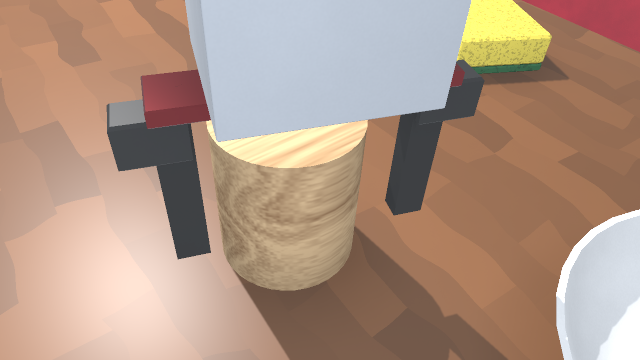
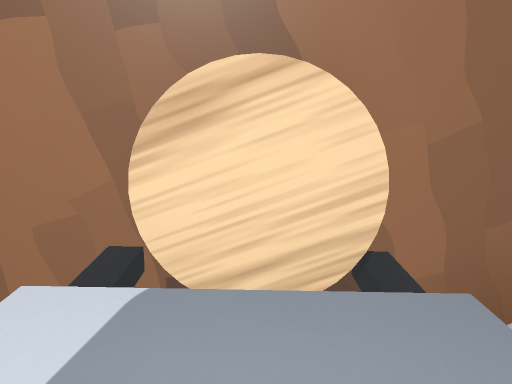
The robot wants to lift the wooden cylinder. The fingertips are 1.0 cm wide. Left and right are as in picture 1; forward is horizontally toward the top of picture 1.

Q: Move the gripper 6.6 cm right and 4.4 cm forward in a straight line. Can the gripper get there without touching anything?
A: No
